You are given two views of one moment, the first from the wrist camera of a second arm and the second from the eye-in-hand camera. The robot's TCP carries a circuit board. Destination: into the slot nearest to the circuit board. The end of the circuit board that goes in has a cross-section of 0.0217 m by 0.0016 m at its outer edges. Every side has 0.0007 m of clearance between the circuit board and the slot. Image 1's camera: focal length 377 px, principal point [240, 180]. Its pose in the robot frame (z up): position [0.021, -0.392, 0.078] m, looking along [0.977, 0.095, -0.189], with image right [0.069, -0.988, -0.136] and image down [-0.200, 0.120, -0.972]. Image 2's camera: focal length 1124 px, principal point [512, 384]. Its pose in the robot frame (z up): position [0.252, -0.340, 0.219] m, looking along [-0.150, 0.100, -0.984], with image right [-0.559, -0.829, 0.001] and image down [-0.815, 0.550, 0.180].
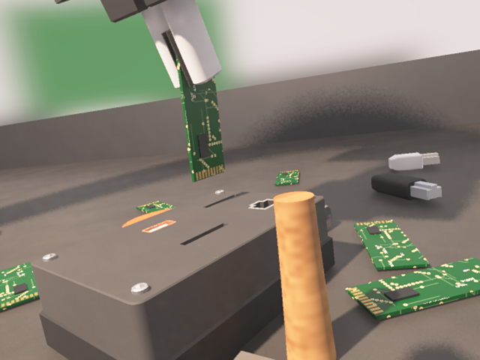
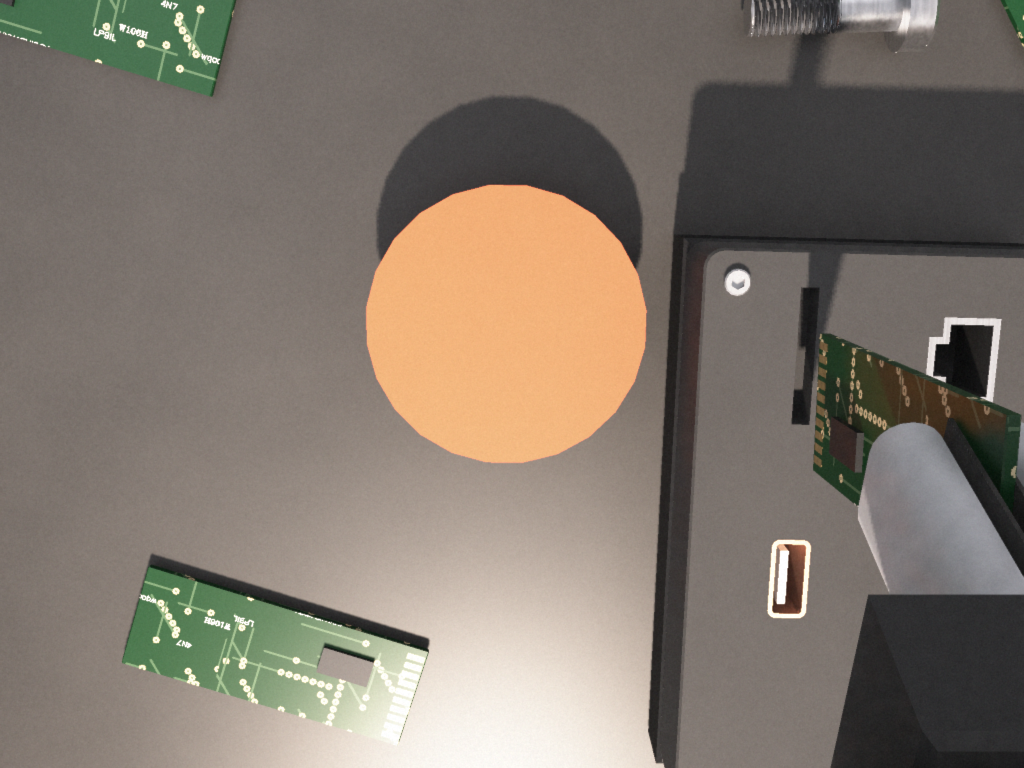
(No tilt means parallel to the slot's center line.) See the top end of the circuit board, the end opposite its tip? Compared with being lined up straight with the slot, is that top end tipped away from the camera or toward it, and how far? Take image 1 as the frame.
Toward the camera, 2 degrees.

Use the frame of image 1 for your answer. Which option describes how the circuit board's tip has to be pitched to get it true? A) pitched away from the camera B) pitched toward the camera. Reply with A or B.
B

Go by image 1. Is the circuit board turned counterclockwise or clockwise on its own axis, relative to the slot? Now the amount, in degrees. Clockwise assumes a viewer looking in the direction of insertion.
counterclockwise, 1°

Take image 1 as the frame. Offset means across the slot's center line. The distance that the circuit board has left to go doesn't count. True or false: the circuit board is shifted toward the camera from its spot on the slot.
True

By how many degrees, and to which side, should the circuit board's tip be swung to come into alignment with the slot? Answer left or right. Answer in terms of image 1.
2 degrees, right
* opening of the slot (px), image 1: [221, 200]
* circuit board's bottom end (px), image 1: [209, 176]
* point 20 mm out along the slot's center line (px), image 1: [215, 161]
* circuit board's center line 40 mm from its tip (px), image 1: [199, 91]
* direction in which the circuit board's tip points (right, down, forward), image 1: [0.10, 0.97, 0.23]
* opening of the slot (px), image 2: [805, 356]
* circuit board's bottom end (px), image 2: [821, 402]
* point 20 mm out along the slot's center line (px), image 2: [839, 377]
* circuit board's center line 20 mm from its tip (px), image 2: [867, 431]
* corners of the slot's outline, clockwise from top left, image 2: [801, 287], [819, 287], [809, 424], [791, 424]
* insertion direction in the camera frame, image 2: [0.00, -0.18, 0.98]
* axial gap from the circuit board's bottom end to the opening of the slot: 13.4 mm
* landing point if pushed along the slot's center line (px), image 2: [799, 386]
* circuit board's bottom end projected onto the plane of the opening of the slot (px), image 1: [213, 203]
